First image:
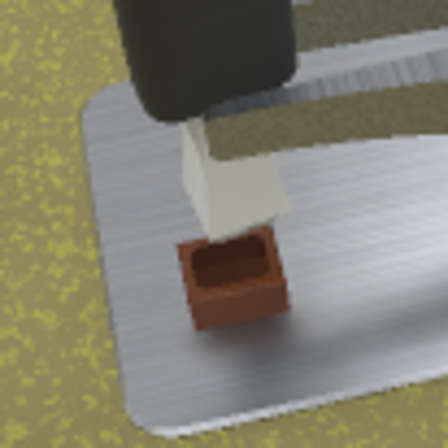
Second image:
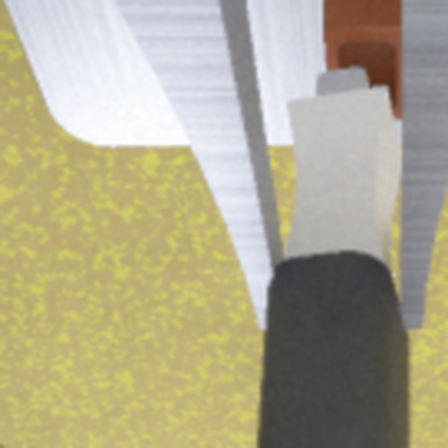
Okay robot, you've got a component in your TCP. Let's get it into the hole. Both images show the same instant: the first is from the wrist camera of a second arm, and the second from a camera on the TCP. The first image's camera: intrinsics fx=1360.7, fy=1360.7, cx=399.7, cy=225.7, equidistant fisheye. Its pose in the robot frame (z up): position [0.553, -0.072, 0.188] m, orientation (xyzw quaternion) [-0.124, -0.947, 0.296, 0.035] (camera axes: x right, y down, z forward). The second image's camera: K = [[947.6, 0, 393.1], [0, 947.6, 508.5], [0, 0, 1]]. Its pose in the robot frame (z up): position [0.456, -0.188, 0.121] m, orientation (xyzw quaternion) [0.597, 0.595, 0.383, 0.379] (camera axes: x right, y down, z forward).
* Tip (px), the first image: (240, 216)
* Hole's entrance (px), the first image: (230, 261)
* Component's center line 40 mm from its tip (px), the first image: (208, 38)
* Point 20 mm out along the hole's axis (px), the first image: (215, 185)
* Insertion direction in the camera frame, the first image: [0.01, 0.57, 0.82]
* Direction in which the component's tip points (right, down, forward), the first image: [0.01, 0.57, 0.82]
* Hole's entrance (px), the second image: (368, 78)
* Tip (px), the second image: (348, 101)
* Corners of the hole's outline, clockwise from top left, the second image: (336, 40), (397, 40), (397, 113), (341, 113)
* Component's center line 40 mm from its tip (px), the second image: (341, 356)
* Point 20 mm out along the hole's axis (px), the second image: (367, 189)
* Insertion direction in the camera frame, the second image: [-0.01, -0.91, 0.42]
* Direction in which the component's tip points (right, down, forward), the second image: [0.00, -0.91, 0.42]
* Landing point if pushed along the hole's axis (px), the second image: (348, 60)
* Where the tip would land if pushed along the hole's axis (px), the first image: (245, 244)

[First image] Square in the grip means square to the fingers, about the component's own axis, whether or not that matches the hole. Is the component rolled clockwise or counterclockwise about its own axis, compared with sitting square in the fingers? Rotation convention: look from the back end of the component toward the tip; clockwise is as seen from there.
Counterclockwise

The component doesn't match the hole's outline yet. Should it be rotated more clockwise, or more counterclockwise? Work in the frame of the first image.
It should be rotated more clockwise.

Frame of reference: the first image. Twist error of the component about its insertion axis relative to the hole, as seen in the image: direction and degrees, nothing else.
counterclockwise 10°

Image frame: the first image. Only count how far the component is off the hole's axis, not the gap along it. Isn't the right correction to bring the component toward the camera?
Yes

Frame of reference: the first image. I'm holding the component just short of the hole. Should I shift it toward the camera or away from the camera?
I should shift it toward the camera.
